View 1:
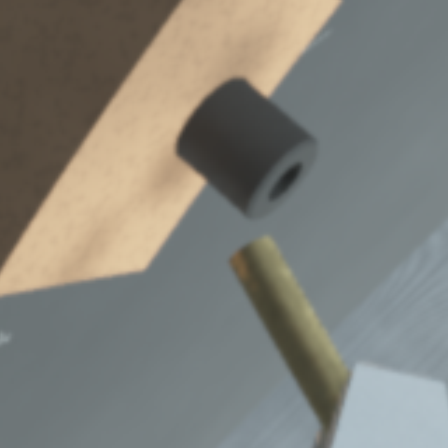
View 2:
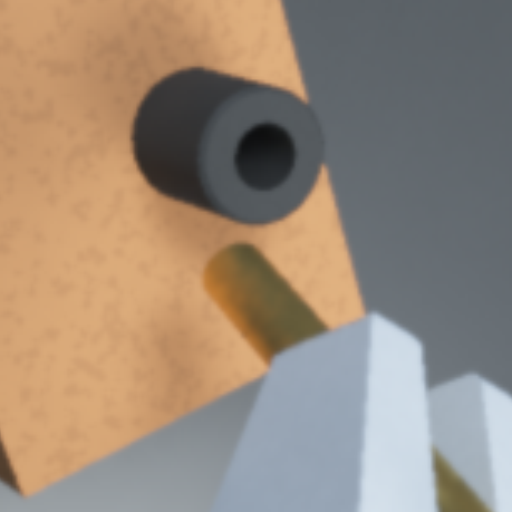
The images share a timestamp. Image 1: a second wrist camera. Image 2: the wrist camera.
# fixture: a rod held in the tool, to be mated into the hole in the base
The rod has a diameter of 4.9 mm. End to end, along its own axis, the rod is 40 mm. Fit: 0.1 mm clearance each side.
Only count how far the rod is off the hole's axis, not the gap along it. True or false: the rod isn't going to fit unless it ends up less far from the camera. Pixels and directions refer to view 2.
False

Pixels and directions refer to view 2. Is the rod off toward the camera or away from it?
toward

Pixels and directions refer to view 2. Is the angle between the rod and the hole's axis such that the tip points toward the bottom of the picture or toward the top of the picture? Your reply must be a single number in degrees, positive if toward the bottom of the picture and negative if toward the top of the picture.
-18.0

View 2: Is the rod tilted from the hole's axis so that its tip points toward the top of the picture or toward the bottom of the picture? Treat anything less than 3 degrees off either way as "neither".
Up

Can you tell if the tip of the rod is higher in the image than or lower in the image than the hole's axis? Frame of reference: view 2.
Lower
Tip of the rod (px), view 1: [250, 250]
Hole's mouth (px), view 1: [285, 181]
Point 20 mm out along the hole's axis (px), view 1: [432, 308]
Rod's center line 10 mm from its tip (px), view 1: [300, 337]
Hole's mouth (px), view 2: [265, 156]
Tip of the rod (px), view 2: [234, 272]
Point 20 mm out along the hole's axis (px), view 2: [422, 204]
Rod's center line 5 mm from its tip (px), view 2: [264, 307]
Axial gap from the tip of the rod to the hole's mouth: 0.3 cm
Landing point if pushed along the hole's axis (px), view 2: [211, 262]
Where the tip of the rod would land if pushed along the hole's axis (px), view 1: [226, 229]

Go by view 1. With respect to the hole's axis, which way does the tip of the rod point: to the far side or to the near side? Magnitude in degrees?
Far side, 3.9 degrees
